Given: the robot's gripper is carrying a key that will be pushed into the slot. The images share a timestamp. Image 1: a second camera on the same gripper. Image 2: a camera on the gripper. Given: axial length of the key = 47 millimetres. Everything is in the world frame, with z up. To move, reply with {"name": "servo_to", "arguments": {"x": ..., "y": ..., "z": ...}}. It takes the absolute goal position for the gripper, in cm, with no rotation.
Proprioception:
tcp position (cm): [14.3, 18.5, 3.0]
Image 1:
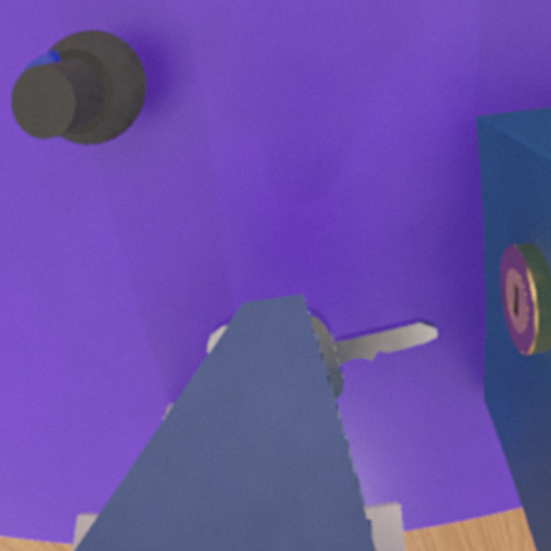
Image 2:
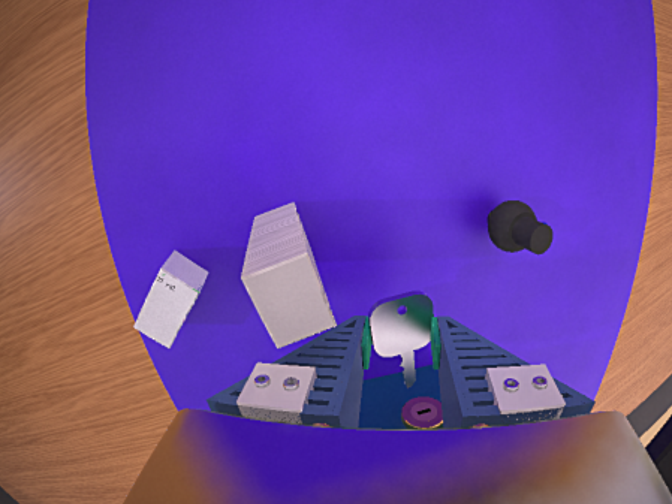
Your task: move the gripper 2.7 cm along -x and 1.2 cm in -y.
{"name": "servo_to", "arguments": {"x": 11.6, "y": 17.3, "z": 3.0}}
